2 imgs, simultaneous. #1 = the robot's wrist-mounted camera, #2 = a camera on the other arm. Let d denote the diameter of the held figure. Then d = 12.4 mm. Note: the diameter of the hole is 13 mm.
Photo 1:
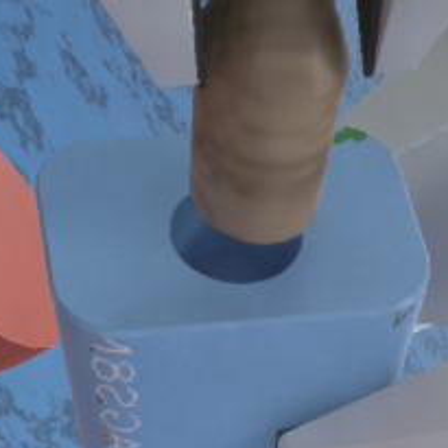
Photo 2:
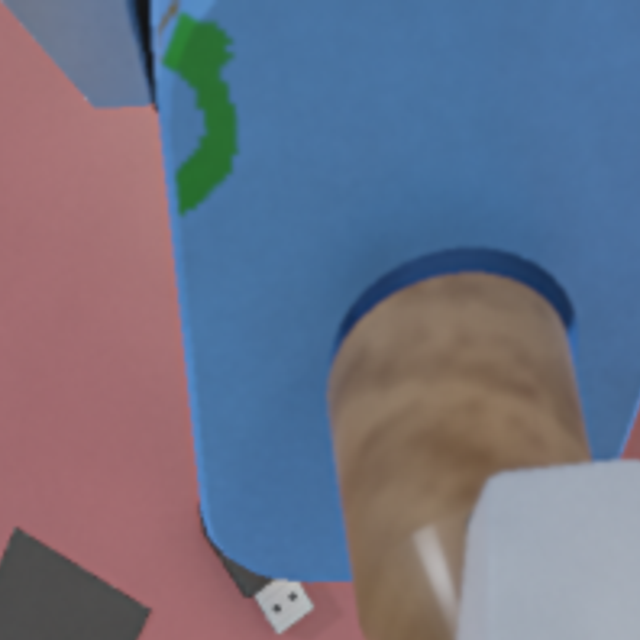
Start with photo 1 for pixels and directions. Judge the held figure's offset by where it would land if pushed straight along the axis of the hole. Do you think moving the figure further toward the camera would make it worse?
No
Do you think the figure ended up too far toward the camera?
No
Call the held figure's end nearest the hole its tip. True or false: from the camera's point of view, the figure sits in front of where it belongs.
False
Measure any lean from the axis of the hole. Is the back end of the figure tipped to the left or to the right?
right
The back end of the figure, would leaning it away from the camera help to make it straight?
Yes
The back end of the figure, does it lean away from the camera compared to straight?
No
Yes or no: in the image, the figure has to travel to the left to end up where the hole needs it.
Yes
